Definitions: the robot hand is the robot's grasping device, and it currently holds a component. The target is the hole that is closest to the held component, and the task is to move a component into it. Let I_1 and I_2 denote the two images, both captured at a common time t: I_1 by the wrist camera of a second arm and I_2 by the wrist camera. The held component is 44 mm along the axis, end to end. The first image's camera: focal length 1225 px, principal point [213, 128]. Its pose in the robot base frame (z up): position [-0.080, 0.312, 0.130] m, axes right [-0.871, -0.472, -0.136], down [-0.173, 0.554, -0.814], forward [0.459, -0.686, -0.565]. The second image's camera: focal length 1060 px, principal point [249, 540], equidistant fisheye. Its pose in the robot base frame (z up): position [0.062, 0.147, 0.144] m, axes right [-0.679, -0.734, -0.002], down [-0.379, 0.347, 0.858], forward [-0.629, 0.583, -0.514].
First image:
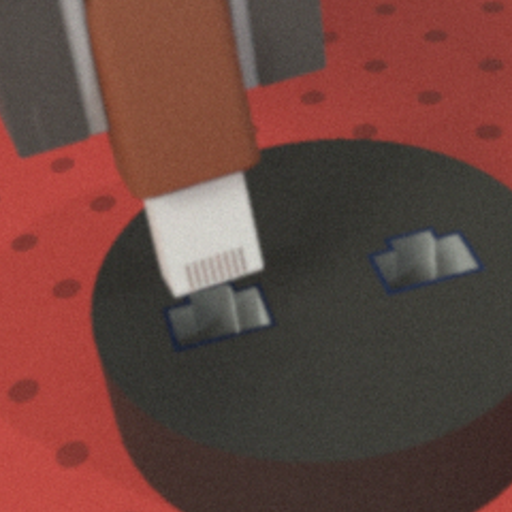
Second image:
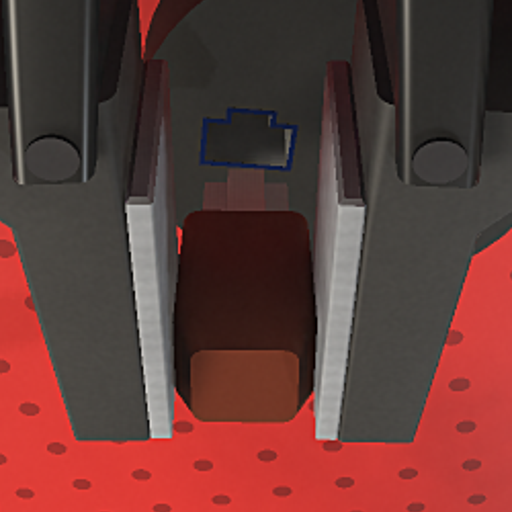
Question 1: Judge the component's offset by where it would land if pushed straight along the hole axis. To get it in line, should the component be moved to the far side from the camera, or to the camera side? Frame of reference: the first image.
To the far side from the camera, 2.7 mm.

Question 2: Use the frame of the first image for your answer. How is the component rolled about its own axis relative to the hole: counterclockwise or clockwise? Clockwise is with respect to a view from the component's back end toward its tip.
Counterclockwise

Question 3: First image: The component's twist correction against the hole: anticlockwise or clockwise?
The twist correction is clockwise.

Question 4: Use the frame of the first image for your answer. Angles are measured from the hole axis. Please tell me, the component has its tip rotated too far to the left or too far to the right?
Too far to the right.

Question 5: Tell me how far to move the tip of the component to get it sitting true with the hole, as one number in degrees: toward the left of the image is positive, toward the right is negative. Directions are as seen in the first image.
2.6°

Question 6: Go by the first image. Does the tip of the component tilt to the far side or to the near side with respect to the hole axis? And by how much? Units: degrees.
Near side, 13.3°

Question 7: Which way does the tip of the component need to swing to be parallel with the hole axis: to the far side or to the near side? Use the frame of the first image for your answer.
Far side
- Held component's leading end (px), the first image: [212, 272]
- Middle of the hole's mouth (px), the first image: [218, 317]
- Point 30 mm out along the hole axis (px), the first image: [185, 134]
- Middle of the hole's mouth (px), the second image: [247, 144]
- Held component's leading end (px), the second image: [245, 202]
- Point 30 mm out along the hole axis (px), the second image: [247, 286]
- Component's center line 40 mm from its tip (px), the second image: [244, 364]
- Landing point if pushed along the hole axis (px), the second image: [246, 158]
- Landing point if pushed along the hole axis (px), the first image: [223, 330]

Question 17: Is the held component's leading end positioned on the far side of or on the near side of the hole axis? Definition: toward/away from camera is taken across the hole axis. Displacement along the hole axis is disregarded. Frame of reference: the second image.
Far side

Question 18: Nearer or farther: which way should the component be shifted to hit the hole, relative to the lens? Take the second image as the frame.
Nearer
